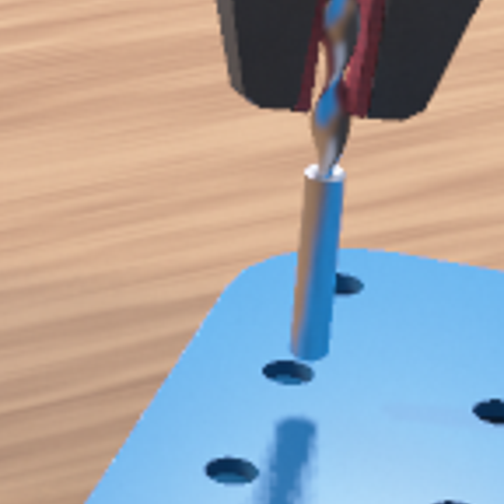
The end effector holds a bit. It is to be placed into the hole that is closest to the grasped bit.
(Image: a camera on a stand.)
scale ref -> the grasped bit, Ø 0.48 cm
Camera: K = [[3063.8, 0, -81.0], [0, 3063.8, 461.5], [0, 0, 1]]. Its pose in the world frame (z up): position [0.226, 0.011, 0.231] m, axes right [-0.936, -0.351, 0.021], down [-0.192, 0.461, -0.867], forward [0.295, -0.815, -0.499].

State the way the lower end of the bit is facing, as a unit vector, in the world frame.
[0.00, 0.00, -1.00]

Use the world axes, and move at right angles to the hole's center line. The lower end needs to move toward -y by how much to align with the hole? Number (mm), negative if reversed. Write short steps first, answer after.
Move to the right ≈ -2.2 mm, along [-0.98, -0.21, 0.00]
Move away from the viewer ≈ 6.9 mm, along [0.21, -0.98, 0.00]
y: -2.2 × -0.21 + 6.9 × -0.98 = -6.3 mm
Final answer: 6.3

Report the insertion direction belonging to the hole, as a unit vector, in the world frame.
[0.00, 0.00, -1.00]

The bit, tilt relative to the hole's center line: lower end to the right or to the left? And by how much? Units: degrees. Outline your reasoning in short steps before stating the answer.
Lower end at (308,354)
30 mm back along its center line: (329,128)
If it were straight, that would be at (329,128)
The difference has a component of 0.0 px to the right
At about 8.57 px/mm, that's 0.0 / 8.57 = 0.0 mm
Its back end leans asin(0.0 / 30) = 0° that way
Final answer: 0 deg

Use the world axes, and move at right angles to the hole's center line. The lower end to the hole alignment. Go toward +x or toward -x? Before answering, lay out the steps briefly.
Move to the right ≈ -2.2 mm, along [-0.98, -0.21, 0.00]
Move away from the viewer ≈ 6.9 mm, along [0.21, -0.98, 0.00]
x: -2.2 × -0.98 + 6.9 × 0.21 = 3.6 mm
Final answer: +x

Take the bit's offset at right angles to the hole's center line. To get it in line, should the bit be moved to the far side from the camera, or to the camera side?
To the far side from the camera, 6.9 mm.

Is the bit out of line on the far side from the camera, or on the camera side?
On the camera side, 6.9 mm.

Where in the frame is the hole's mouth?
(288,372)

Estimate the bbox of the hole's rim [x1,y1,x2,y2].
[262, 360, 314, 384]

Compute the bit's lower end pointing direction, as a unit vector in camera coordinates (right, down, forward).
[-0.02, 0.87, 0.50]

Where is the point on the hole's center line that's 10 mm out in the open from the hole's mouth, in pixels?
(295,301)

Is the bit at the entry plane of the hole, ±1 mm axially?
No

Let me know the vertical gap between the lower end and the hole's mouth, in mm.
6.4 mm

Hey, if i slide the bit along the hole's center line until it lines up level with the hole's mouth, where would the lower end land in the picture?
(304,400)

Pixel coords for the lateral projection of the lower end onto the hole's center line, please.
(292,327)
